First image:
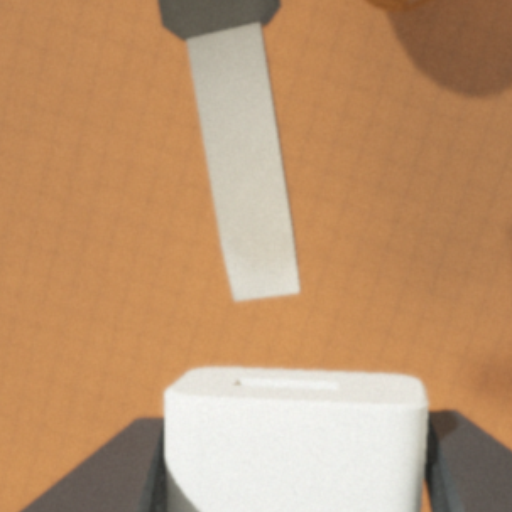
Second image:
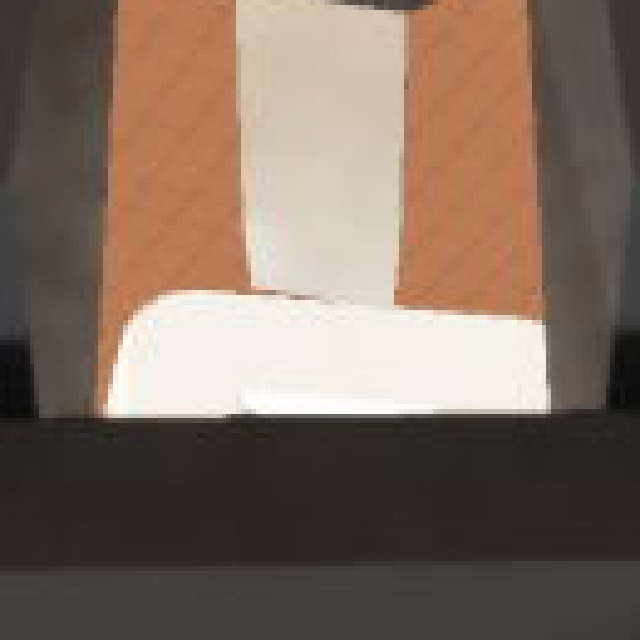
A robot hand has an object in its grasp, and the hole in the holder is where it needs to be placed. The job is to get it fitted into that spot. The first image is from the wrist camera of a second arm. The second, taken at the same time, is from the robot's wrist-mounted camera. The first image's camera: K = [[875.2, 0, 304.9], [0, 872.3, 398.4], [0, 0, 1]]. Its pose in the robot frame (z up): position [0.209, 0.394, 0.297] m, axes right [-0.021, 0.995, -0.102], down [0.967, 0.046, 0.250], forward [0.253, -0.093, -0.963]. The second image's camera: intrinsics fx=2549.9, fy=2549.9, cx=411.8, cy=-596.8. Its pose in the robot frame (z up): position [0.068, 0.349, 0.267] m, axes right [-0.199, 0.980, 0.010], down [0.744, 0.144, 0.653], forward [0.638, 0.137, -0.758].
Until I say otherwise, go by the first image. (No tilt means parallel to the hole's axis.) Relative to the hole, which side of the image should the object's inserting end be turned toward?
Left
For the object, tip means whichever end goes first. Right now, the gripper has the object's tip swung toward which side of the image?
Right
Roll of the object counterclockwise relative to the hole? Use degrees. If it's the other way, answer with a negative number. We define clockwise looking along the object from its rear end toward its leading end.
-11
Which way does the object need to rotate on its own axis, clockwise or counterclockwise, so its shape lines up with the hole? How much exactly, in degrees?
11° counterclockwise
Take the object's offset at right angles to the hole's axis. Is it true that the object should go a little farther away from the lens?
No
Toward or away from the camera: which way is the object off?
Away from the camera
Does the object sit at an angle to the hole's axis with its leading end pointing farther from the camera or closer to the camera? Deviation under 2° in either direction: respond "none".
none
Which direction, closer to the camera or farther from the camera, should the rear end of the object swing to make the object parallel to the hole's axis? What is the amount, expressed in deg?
1° closer
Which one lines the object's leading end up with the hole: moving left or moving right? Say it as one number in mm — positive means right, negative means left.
2.9
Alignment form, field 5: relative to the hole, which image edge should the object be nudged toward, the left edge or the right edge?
Right edge
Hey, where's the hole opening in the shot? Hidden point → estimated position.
x=286, y=383
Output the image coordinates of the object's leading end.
x=267, y=296
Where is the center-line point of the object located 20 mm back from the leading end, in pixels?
x=243, y=152
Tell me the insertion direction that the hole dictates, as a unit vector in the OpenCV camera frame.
[-0.02, 0.98, 0.22]
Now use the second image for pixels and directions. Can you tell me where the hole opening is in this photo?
x=338, y=432
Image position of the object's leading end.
x=323, y=295
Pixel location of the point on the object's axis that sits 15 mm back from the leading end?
x=322, y=166
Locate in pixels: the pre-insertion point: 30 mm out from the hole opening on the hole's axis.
x=424, y=187
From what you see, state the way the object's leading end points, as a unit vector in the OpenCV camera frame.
[-0.02, 0.78, 0.63]
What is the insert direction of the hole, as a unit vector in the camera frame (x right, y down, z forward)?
[-0.20, 0.77, 0.61]
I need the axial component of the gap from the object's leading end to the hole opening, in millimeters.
11.9
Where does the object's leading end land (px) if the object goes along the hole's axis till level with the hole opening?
x=293, y=387
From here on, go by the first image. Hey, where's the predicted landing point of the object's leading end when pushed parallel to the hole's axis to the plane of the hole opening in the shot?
x=266, y=378
